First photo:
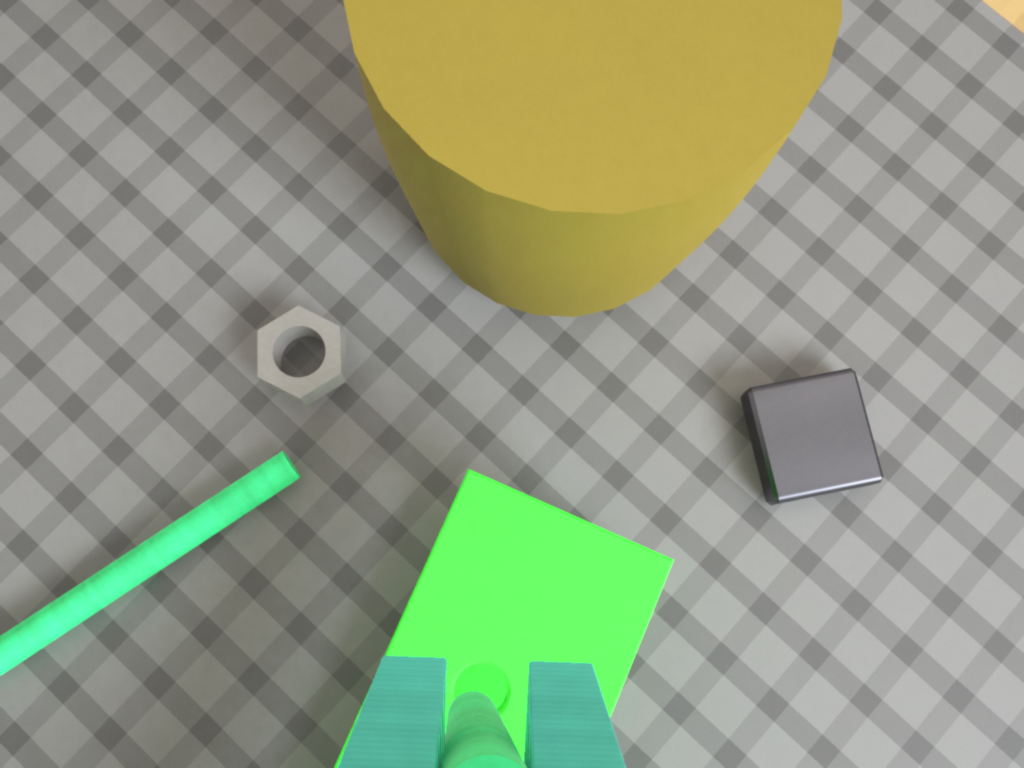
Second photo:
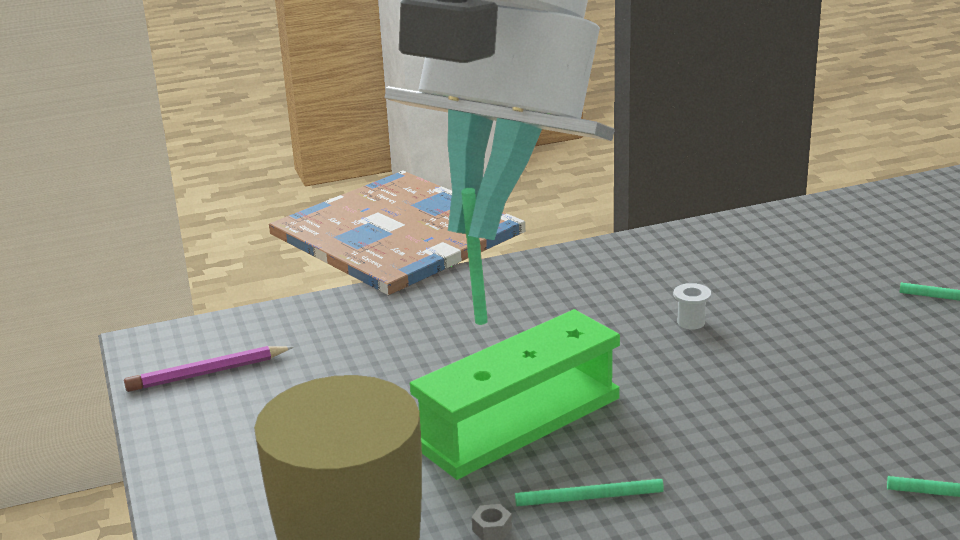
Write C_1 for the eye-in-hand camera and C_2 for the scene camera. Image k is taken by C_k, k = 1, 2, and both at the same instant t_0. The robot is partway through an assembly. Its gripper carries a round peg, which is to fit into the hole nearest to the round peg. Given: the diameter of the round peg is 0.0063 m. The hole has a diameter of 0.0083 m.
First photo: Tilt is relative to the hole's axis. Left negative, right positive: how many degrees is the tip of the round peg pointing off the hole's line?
-2°
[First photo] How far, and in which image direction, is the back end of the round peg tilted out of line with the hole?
2° to the right
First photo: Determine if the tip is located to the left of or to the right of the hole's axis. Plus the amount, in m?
left, 0.0007 m
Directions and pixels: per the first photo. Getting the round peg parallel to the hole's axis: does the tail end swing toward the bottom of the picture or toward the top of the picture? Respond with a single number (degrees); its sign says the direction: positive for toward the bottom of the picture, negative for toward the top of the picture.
2
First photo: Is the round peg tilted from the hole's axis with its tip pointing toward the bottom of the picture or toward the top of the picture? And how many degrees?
down, 2°
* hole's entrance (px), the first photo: [480, 691]
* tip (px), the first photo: [472, 716]
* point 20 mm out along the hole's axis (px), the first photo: [479, 705]
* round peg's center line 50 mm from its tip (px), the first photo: [481, 766]
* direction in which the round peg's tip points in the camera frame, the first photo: [-0.04, 0.23, 0.97]
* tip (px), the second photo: [481, 321]
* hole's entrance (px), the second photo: [482, 375]
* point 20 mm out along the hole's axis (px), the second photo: [480, 341]
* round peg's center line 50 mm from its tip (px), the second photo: [472, 230]
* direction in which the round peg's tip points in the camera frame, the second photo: [0.09, 0.87, 0.48]
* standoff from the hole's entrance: 0.0313 m
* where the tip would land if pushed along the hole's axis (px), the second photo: [483, 375]
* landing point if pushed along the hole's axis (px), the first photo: [475, 692]
